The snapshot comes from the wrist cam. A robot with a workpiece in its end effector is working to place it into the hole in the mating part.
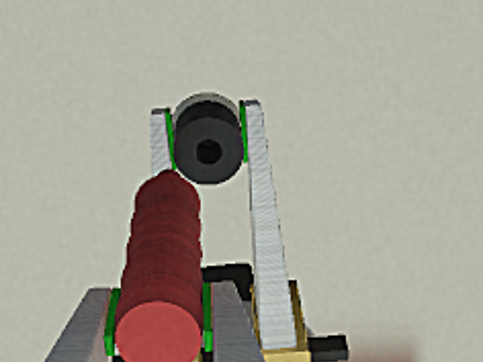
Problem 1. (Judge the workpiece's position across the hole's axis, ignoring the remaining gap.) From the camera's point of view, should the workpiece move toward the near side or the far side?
Toward the near side.

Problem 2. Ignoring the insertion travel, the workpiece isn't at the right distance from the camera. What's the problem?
It's too far from the camera.

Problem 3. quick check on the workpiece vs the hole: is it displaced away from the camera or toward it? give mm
away from the camera, 5.7 mm

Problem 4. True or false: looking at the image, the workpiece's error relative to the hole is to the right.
False

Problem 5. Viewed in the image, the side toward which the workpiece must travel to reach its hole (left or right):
Right

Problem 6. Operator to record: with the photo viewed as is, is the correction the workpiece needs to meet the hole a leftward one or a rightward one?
Rightward
